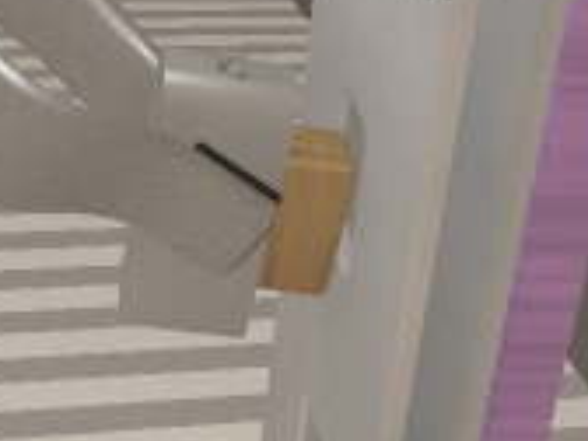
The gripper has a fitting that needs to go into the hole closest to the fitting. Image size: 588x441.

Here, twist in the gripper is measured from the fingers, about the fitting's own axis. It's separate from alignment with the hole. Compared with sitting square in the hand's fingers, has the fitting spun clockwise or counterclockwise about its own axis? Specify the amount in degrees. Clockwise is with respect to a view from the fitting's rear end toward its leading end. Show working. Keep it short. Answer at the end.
Across its leading end, its midline runs from (320, 272) to (351, 152)
Square in the fingers, that would run from (320, 272) to (351, 152)
So it's rolled about 0°
Final answer: 0 degrees
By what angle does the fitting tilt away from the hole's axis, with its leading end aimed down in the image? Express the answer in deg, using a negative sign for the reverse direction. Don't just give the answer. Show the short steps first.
Leading end at (335, 213)
10 mm back along its center line: (279, 206)
If it were straight, that would be at (279, 213)
The difference has a component of 6.4 px up in the image
At about 5.73 px/mm, that's 6.4 / 5.73 = 1.1 mm
Its rear end leans asin(1.1 / 10) = 6° that way, so its leading end points down in the image
Final answer: 6
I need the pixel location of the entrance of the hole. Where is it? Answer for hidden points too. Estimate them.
(345, 182)
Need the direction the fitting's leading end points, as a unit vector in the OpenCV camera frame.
[0.99, 0.14, 0.08]
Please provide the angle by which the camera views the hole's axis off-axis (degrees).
76
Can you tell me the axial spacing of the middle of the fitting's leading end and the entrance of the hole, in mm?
1.7
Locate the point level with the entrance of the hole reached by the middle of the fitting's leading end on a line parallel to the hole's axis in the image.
(344, 213)
